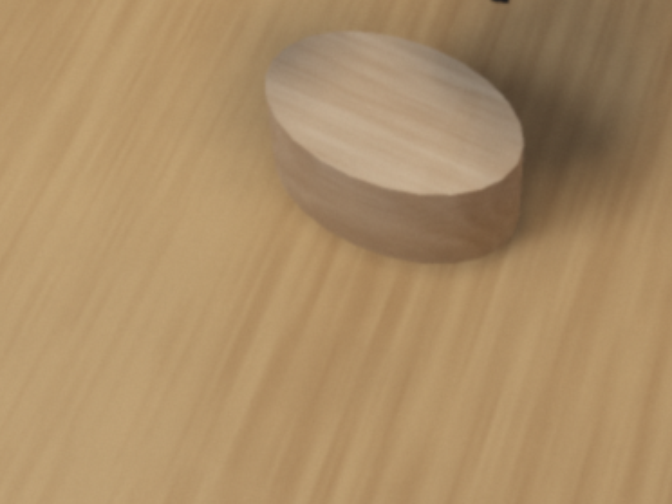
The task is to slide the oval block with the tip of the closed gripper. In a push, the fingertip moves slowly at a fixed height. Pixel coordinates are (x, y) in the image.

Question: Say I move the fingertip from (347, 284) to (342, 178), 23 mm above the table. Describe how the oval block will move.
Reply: It slides, and turns clockwise by about 15° (seen from above).
